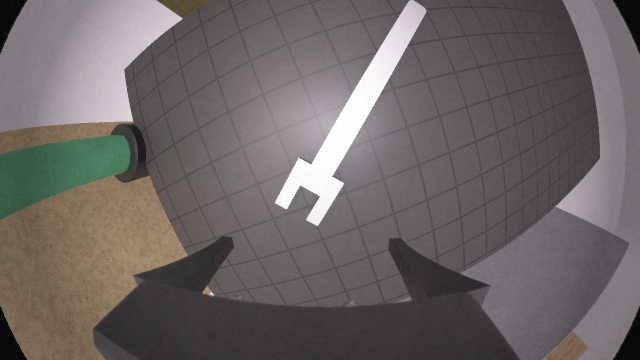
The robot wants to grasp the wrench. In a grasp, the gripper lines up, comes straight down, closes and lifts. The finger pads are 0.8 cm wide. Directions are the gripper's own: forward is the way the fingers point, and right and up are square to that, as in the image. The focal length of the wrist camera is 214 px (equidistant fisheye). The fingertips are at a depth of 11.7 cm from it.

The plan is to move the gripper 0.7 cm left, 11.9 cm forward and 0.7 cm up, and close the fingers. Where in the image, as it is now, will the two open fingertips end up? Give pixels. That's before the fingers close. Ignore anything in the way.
(269, 185) and (353, 185)

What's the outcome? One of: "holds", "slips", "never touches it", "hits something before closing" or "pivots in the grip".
pivots in the grip

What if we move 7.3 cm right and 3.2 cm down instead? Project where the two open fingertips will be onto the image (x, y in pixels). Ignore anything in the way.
(353, 287) and (472, 271)

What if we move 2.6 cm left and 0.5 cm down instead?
(200, 245) and (344, 253)

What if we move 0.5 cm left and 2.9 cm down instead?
(234, 278) and (375, 283)

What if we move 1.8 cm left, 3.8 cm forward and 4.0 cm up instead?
(225, 166) and (352, 164)

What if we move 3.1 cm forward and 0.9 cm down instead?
(251, 233) and (376, 234)

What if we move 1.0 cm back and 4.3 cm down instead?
(240, 303) and (382, 307)

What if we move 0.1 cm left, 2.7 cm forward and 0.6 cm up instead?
(245, 216) and (378, 216)

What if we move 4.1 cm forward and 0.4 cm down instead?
(254, 221) and (373, 221)
